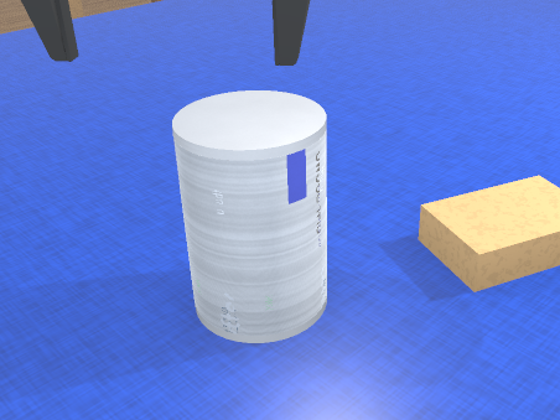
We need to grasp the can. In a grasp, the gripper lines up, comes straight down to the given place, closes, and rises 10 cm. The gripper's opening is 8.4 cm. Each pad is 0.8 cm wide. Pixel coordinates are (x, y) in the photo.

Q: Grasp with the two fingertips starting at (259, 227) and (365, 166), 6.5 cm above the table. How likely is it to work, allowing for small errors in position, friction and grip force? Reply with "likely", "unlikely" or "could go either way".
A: unlikely
